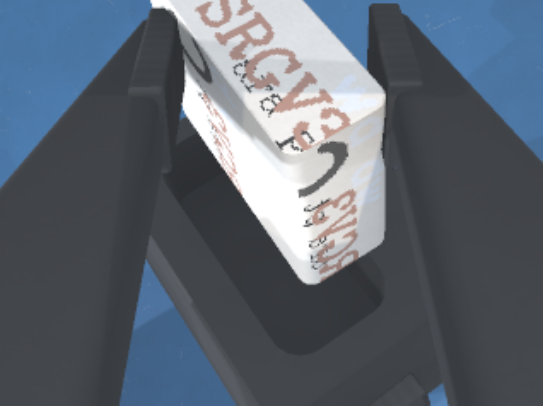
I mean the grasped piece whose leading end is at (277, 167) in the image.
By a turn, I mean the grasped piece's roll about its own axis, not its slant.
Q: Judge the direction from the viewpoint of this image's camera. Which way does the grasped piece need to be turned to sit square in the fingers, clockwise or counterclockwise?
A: Clockwise
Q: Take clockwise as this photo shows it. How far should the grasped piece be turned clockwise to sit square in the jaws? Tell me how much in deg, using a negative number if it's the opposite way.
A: 31
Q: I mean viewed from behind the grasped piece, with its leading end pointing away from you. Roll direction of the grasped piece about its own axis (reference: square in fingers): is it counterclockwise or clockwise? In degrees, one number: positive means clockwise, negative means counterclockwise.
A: -31
